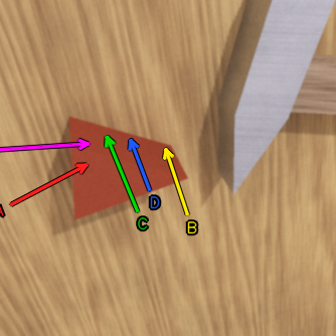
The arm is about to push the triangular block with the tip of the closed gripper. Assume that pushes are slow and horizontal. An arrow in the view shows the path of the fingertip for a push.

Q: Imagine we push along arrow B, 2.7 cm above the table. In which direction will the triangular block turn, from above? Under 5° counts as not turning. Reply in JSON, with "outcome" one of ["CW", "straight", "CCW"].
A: {"outcome": "CCW"}
